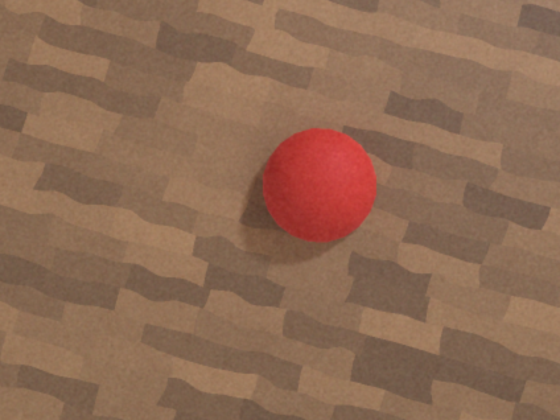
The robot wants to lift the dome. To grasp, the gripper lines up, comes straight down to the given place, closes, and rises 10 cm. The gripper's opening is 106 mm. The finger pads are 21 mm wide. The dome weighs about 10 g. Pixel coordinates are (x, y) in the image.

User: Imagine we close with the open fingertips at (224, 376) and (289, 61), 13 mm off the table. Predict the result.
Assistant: It slips out as the fingers close.
